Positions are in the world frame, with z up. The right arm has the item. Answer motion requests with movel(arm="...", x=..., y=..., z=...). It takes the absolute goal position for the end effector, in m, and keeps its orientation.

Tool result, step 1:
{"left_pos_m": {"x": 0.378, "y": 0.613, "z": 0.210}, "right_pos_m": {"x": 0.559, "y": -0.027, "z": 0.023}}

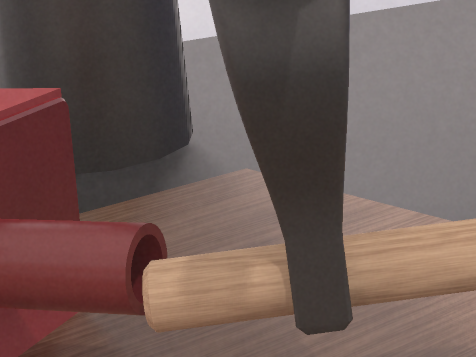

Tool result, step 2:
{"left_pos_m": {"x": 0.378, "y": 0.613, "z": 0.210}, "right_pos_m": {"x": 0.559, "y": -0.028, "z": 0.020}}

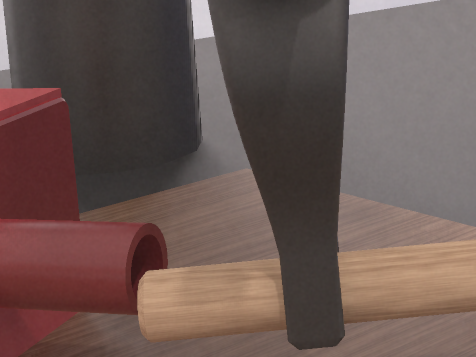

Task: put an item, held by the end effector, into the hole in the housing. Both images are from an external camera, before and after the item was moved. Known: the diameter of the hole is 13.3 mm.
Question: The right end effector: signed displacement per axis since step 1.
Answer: {"x": 0.000, "y": -0.001, "z": -0.003}
